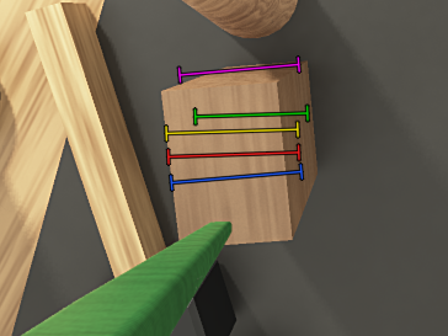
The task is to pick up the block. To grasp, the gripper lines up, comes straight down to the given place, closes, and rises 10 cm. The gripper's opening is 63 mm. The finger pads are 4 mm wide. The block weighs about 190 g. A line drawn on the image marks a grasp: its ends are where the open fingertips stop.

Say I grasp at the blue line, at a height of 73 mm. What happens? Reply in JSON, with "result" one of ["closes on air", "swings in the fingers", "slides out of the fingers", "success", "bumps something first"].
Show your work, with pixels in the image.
Open fingertips: (171, 182) and (301, 171)
Way in: clear.
The fingers overlap it by 9 mm from their tips.
Width at the pads: 52 mm
Once gripped, the pads press on it head-on.
Weight: about 190 g
Center of mass: (253, 139), 9 mm horizontally from the middle of where it's gripped
The pads can hold that.
Answer: {"result": "success"}
